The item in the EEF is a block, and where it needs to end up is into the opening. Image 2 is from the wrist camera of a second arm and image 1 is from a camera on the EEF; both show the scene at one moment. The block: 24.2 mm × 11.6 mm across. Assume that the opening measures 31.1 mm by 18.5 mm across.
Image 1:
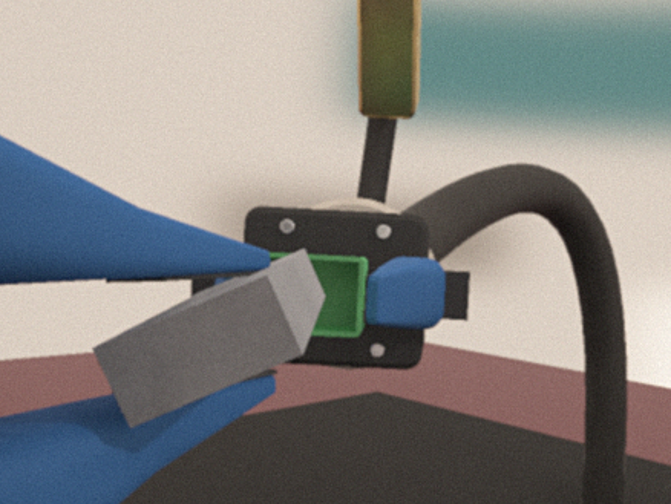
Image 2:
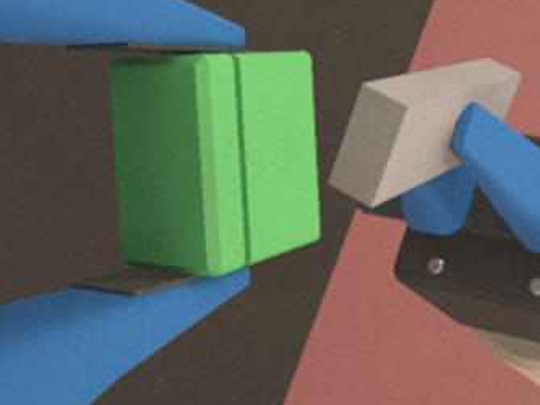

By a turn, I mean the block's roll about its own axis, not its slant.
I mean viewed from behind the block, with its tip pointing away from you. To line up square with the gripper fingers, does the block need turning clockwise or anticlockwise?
clockwise
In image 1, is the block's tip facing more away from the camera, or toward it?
away
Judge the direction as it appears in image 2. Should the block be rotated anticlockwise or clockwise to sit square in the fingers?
anticlockwise
